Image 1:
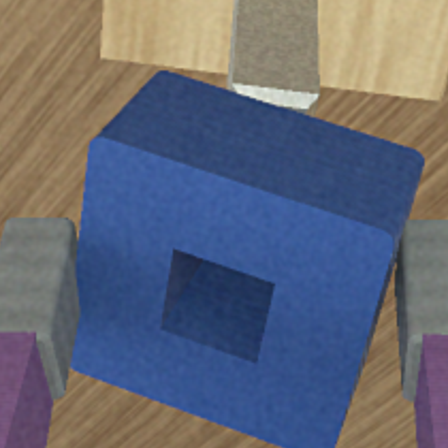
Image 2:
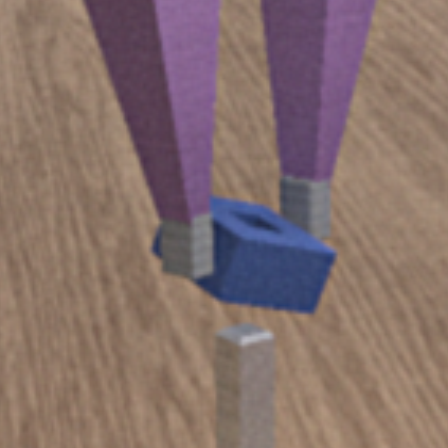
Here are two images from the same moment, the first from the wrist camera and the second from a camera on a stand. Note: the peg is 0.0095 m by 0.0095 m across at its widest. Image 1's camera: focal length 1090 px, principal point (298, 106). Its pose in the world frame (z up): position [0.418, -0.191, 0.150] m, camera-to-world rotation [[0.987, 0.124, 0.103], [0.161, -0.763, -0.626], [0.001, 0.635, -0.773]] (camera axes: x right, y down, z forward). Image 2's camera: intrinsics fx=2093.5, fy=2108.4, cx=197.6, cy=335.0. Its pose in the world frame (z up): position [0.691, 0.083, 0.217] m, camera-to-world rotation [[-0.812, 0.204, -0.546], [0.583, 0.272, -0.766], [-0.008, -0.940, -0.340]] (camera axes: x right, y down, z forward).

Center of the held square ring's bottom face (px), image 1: (264, 222)
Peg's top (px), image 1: (269, 129)
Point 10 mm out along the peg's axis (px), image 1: (267, 193)
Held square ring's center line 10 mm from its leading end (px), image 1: (232, 277)
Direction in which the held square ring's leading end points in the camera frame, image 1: [0.28, -0.44, 0.85]
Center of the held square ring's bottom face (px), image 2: (231, 282)
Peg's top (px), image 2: (244, 329)
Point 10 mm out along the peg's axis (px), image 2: (244, 287)
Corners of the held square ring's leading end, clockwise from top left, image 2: (147, 250), (243, 264), (316, 315), (219, 302)
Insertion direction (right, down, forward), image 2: [0.01, 0.94, 0.34]
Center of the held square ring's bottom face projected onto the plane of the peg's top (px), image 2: (231, 324)
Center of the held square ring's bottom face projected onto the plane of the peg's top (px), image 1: (266, 160)
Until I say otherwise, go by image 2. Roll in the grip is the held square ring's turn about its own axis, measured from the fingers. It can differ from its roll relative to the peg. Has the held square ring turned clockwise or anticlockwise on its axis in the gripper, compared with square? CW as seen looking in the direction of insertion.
Clockwise
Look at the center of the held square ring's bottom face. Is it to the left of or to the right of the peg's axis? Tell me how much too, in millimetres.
Left, 2.9 mm
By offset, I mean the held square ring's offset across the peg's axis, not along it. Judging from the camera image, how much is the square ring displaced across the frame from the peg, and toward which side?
2.9 mm toward the left
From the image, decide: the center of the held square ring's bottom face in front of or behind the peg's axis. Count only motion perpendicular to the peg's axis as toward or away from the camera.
Behind
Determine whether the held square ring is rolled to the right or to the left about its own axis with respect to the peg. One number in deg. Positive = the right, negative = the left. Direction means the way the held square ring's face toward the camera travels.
0
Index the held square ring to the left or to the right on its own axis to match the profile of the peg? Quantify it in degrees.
0 deg
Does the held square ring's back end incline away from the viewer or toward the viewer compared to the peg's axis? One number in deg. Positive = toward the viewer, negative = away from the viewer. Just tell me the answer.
-4
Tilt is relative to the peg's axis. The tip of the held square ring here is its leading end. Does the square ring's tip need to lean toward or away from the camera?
It needs to lean away from the camera.
